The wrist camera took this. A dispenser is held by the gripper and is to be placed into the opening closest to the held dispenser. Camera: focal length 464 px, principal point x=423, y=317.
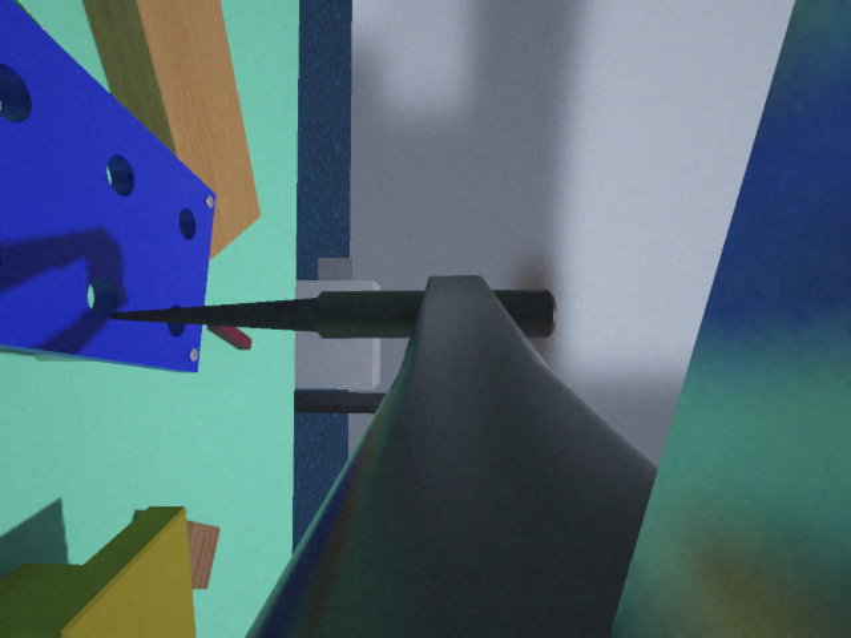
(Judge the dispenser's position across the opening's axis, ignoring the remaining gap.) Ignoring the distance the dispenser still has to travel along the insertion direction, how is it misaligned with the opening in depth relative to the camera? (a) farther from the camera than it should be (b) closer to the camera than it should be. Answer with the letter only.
a
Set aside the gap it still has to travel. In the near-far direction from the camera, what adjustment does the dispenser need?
Move it nearer the camera.
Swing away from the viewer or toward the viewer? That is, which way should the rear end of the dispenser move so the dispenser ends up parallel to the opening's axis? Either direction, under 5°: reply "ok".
ok
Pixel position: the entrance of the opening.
x=103, y=296
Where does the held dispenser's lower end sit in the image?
x=113, y=316
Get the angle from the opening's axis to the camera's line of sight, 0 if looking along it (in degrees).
53°
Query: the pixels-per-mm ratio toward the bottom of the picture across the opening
4.1
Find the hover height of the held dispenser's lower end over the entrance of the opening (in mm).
2 mm
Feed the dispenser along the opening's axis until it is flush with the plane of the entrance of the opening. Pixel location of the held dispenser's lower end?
x=106, y=316
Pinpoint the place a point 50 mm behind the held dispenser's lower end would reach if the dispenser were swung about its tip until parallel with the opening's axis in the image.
x=314, y=316
